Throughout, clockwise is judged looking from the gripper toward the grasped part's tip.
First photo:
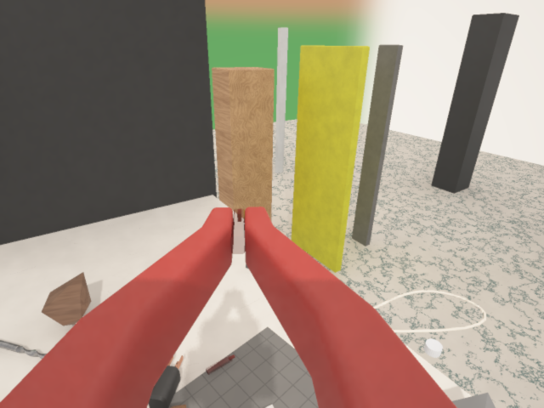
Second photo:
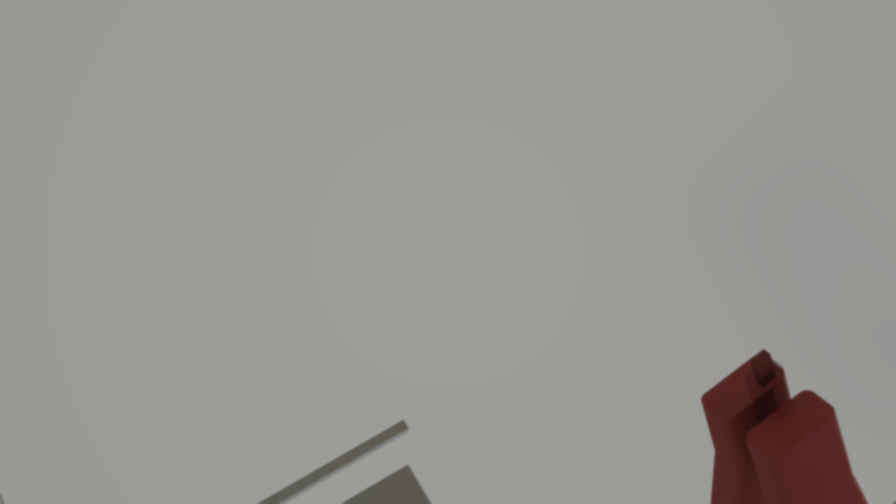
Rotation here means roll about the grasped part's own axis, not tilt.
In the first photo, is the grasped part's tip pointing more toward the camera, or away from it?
Away

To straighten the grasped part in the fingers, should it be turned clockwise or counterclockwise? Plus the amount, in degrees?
0 deg
